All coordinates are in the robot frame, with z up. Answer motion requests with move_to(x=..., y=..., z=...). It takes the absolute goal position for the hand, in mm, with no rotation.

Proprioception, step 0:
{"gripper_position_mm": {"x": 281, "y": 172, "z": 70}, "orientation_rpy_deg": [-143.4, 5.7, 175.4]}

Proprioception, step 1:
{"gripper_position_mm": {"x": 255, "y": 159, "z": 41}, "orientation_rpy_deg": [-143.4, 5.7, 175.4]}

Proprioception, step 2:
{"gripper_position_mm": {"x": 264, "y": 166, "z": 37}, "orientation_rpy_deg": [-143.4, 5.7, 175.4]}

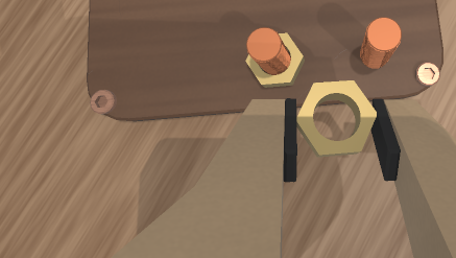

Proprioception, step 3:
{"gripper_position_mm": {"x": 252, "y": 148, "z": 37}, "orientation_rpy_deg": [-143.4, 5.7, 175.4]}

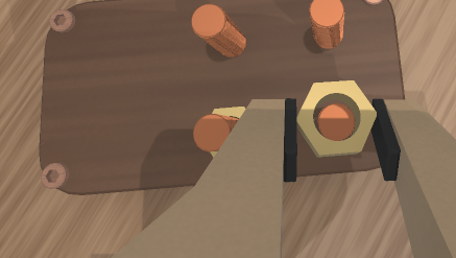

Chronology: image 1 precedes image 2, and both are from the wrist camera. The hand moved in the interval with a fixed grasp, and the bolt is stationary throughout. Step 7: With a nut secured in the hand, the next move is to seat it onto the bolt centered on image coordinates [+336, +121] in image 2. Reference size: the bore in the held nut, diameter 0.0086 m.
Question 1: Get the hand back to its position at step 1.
move_to(x=255, y=159, z=41)
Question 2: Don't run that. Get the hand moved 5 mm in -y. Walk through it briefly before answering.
Now at {"x": 252, "y": 148, "z": 37}
Move by {"x": 0, "y": -5, "z": 0}
x: 252 + 0 = 252
y: 148 - 5 = 143
z: 37 + 0 = 37
Answer: move_to(x=252, y=143, z=37)
